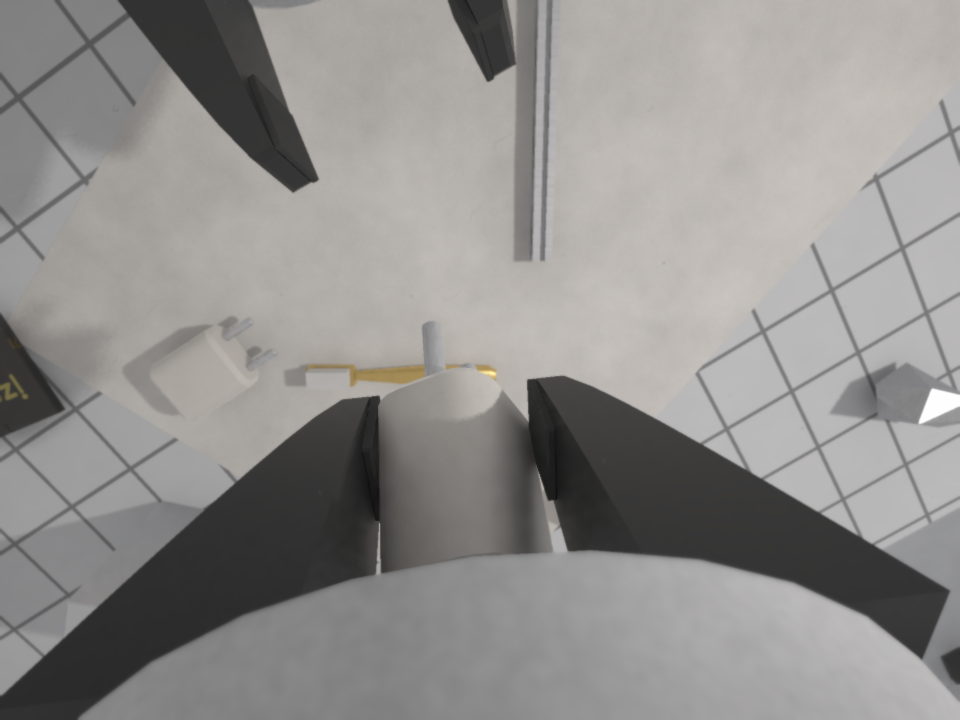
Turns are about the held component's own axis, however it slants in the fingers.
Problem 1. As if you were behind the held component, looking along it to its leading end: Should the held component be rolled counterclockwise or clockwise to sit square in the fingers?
clockwise

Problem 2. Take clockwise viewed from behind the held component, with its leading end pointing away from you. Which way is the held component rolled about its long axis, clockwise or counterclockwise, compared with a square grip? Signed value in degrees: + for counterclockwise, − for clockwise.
23
